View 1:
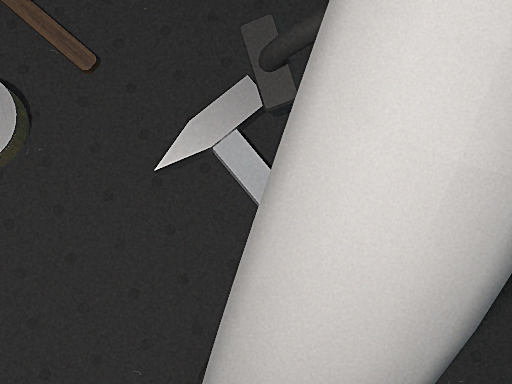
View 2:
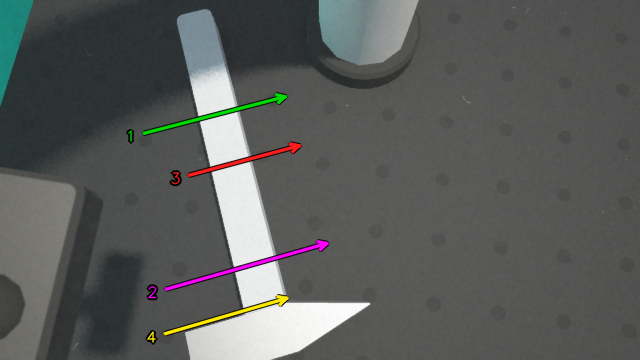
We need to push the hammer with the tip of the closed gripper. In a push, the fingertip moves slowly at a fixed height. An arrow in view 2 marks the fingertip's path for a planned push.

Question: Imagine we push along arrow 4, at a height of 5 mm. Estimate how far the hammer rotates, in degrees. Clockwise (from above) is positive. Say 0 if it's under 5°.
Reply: 0
